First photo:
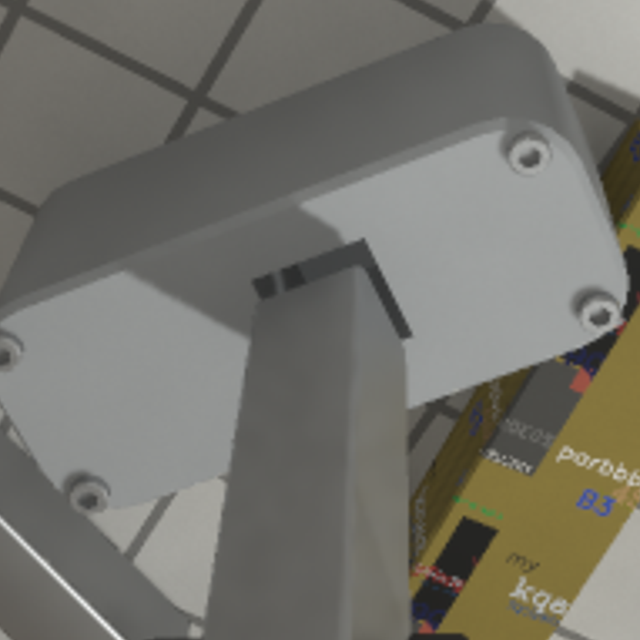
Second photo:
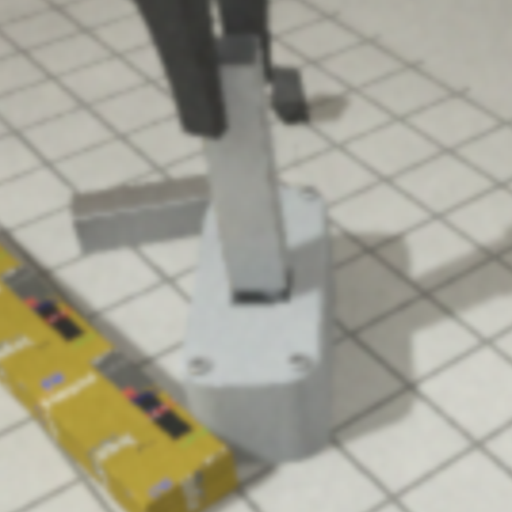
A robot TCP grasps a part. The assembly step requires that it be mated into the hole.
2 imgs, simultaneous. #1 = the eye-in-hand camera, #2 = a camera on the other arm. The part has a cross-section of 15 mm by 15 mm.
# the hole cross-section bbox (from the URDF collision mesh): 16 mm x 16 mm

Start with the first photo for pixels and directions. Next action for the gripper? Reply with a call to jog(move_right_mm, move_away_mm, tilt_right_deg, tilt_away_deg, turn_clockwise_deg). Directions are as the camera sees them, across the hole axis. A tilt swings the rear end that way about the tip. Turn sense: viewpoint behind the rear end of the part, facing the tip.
jog(0.0, 0.0, 0, 0, 0)
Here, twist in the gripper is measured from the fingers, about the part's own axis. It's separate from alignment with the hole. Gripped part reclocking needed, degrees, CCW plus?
-22°
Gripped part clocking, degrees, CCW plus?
+22°
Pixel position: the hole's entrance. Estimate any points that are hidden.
[332, 308]
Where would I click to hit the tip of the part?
[331, 330]
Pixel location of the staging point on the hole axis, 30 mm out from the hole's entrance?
[321, 471]
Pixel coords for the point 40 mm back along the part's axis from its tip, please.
[313, 577]
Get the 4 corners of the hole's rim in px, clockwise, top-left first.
[250, 280], [364, 237], [413, 336], [301, 376]
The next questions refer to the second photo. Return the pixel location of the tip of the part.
[259, 272]
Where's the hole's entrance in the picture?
[262, 285]
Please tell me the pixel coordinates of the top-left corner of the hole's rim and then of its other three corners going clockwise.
[235, 268], [293, 266], [290, 303], [229, 306]
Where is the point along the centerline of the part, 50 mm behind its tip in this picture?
[233, 108]
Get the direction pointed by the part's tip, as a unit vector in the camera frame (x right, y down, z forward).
[0.01, 0.72, 0.69]
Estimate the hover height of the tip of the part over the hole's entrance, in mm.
5 mm
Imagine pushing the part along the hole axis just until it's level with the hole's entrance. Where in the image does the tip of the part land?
[262, 285]
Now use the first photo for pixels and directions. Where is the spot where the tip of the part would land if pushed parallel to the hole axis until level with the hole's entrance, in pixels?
[332, 308]
